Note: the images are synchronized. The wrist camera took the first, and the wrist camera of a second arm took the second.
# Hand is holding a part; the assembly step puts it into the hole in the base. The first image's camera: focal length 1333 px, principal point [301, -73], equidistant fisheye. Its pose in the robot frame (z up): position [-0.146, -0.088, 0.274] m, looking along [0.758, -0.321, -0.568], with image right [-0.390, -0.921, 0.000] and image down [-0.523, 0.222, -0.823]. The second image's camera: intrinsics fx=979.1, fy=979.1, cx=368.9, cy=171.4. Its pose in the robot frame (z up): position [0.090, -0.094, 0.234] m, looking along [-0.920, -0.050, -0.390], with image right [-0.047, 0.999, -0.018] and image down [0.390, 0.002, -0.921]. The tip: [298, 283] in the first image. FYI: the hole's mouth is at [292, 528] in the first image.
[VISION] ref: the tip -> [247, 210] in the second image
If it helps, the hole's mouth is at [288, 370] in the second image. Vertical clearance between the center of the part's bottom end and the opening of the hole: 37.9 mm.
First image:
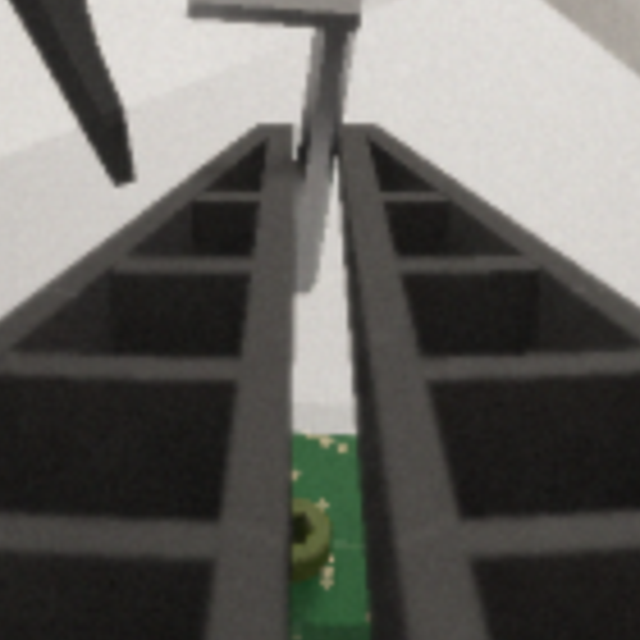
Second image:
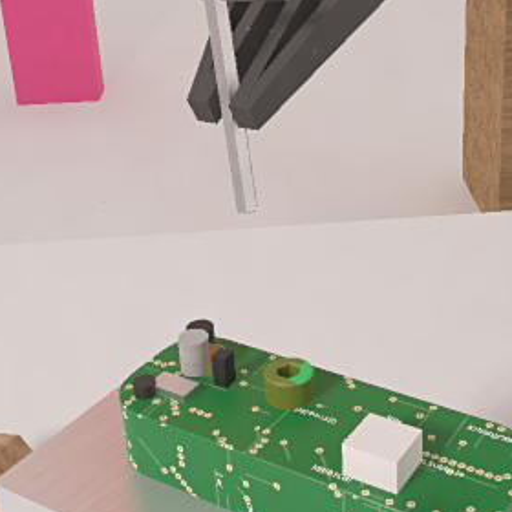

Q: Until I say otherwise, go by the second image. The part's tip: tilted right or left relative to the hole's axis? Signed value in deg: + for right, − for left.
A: 4
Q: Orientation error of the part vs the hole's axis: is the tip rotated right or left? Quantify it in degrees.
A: right, 4°
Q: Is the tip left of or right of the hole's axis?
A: left
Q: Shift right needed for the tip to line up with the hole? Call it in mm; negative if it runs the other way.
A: 5.5
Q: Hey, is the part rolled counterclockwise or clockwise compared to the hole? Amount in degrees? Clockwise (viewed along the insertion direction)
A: Can't tell exactly from this view: probably between 14° clockwise and 23° counterclockwise. I'd look again from closer, or from another side.
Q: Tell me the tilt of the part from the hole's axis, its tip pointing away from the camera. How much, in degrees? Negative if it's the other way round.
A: -3
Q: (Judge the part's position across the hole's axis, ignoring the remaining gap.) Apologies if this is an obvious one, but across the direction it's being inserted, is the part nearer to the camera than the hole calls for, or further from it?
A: nearer
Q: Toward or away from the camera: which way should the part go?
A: Away from the camera
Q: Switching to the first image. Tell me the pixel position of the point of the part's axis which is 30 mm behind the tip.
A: [328, 76]
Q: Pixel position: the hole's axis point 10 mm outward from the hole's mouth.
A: [292, 487]
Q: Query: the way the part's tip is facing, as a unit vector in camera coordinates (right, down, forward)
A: [-0.09, 0.81, 0.57]
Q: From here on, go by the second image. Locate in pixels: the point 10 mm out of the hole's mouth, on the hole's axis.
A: [286, 325]
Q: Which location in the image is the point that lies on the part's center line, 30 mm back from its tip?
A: [221, 38]
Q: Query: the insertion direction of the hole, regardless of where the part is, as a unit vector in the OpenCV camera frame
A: [0.02, 0.92, 0.39]
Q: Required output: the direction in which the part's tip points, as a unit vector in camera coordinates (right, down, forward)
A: [0.10, 0.93, 0.34]
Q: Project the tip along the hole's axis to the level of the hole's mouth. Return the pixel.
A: [261, 394]
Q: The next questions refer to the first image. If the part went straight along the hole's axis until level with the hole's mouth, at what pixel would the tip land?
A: [298, 469]
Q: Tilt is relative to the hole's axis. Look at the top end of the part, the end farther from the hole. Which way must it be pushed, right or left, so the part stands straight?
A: Left
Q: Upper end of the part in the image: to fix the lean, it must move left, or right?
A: left
